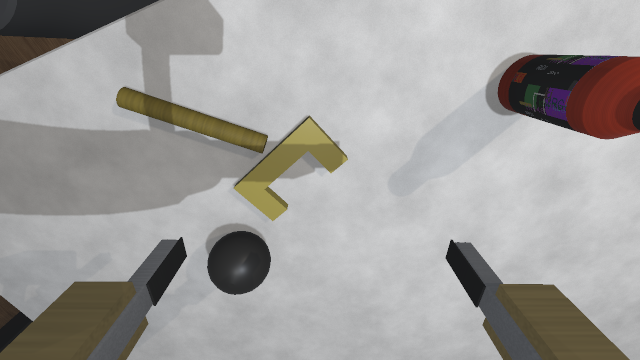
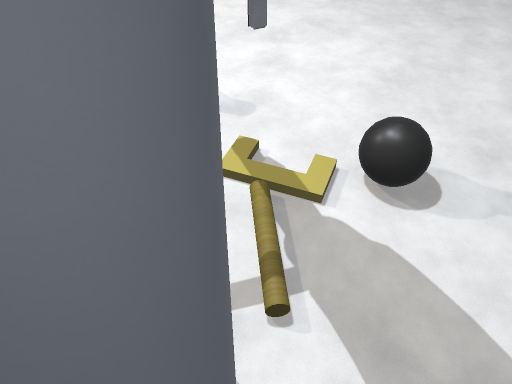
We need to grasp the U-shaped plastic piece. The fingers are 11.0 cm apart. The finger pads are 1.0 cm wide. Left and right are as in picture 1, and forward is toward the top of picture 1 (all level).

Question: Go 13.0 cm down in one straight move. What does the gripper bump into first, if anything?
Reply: Nothing
